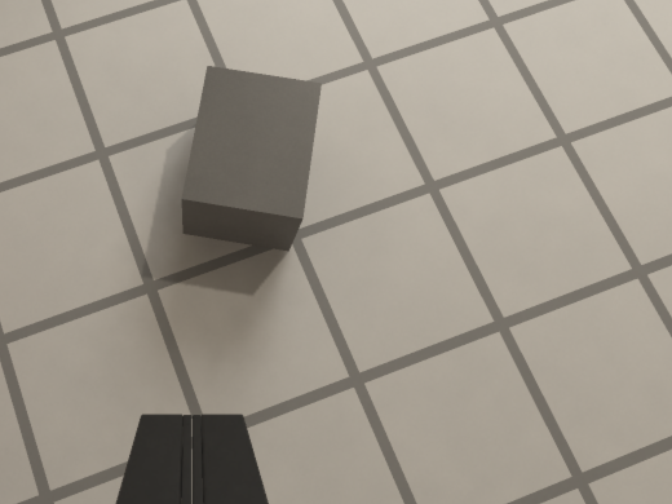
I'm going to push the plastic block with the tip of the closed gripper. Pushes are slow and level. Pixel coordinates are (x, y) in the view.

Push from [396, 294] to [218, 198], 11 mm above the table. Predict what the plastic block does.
It slides, and turns clockwise by about 55° (seen from above).
